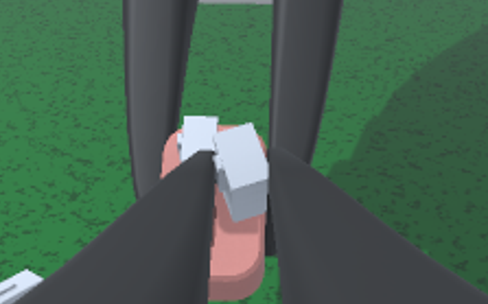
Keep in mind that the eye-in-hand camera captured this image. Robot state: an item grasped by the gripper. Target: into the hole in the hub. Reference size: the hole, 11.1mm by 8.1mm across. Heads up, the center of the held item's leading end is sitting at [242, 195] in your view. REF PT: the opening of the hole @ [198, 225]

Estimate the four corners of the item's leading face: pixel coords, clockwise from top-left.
[218, 179], [251, 169], [267, 212], [233, 223]

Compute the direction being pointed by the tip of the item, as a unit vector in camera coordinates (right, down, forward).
[0.04, 0.40, 0.92]

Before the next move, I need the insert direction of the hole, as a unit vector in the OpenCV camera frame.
[0.07, 0.45, 0.89]

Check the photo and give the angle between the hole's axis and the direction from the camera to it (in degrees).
23 deg

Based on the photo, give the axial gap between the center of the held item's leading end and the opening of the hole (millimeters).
21.7 mm

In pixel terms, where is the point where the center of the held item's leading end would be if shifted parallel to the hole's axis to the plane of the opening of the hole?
[245, 234]

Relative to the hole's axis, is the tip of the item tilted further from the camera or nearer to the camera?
further

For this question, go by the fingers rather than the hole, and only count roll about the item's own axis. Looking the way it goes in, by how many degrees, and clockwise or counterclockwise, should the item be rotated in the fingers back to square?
It should be rotated 17° clockwise back to square.

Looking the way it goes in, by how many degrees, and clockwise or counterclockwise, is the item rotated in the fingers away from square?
It's rotated 17° counterclockwise away from square.

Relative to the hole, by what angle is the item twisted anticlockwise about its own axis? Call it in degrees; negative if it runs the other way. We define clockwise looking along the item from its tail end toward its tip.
21

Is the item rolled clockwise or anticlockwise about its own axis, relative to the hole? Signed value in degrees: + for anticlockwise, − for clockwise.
21

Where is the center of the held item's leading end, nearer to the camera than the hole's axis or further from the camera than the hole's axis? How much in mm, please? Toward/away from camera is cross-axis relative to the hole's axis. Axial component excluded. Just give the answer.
nearer, 4.0 mm

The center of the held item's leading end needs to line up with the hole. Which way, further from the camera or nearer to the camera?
further
